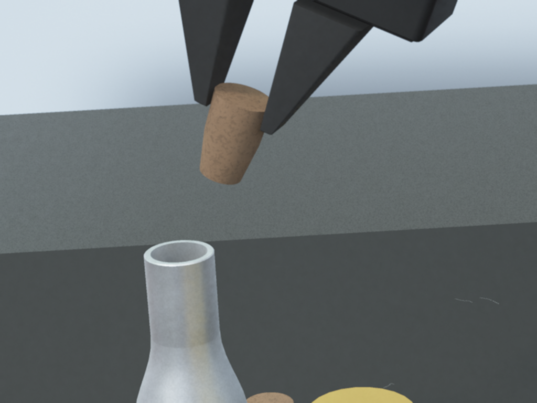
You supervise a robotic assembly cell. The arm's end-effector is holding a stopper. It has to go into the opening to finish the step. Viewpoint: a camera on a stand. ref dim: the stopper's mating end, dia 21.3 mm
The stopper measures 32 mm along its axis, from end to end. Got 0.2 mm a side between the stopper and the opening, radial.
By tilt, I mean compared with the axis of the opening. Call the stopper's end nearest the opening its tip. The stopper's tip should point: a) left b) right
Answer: b
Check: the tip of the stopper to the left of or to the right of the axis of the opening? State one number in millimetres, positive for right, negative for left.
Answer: 17.7
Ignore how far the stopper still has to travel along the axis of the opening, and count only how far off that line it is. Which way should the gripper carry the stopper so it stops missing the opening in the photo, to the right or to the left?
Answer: It should carry it to the left.
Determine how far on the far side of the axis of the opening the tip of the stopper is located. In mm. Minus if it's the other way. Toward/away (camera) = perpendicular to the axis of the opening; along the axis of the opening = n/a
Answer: 5.2
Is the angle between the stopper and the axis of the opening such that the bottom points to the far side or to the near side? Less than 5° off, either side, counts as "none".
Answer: far side
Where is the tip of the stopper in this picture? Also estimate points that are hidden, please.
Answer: (220, 173)
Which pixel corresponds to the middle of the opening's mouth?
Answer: (179, 252)
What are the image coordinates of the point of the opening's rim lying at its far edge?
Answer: (178, 242)
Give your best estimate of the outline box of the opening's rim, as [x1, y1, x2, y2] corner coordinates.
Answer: [150, 242, 207, 262]
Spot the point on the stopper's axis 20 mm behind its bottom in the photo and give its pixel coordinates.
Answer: (235, 126)
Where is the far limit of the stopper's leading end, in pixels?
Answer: (220, 164)
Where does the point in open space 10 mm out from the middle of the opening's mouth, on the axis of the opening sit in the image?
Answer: (177, 227)
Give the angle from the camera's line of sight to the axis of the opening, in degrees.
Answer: 70
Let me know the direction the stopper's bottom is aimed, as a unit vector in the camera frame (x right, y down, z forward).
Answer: [-0.28, 0.85, 0.44]
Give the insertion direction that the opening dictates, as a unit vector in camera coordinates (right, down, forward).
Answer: [0.05, 0.95, 0.32]
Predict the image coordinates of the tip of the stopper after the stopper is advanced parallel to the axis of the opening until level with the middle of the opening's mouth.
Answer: (225, 244)
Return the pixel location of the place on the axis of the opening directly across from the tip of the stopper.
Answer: (173, 181)
